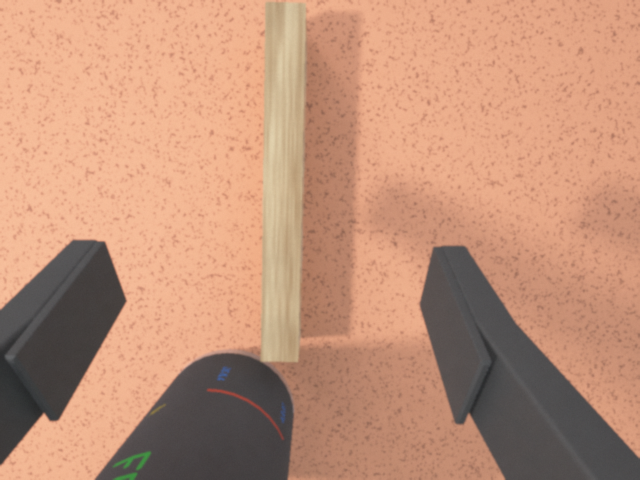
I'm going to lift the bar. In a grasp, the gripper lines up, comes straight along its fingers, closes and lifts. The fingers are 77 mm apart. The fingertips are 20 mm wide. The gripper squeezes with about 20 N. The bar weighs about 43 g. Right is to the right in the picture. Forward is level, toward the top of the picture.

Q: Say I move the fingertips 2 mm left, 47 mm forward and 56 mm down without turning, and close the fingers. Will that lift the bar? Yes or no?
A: No

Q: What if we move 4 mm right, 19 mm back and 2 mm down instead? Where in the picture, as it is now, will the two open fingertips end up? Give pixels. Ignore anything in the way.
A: (141, 343) and (436, 346)

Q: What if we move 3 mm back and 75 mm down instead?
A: (203, 249) and (376, 252)

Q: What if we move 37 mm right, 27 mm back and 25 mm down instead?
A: (278, 340) and (514, 342)

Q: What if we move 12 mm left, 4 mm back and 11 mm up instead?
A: (37, 299) and (385, 303)

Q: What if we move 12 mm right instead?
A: (164, 271) and (471, 276)

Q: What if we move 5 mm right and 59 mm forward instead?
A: (126, 22) and (451, 30)

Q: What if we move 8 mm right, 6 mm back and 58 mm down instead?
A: (211, 261) and (402, 264)
